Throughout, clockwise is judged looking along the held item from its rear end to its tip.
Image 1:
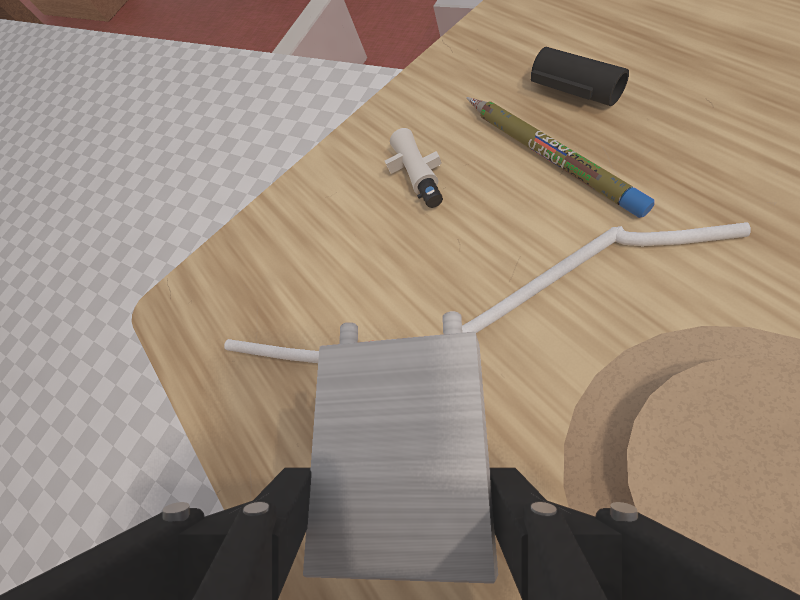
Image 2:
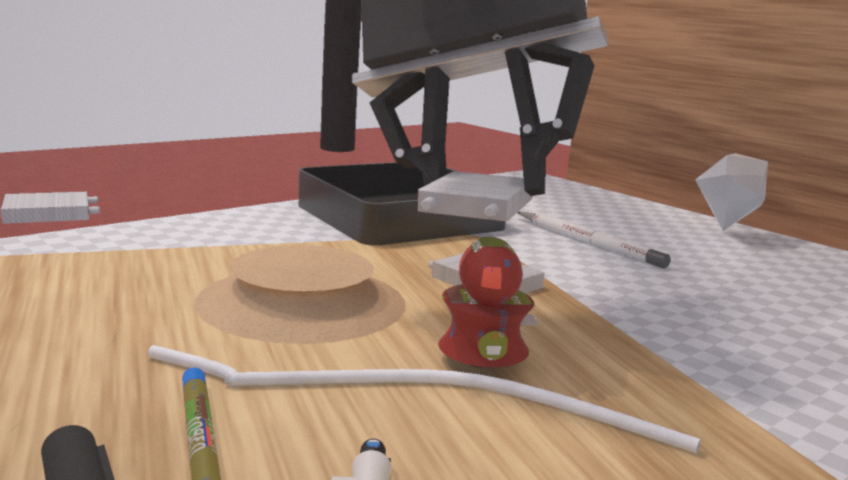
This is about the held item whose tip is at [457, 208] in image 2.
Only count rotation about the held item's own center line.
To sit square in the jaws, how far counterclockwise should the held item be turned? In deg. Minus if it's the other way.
-15
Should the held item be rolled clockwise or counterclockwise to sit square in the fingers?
clockwise
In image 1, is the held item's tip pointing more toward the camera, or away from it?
away
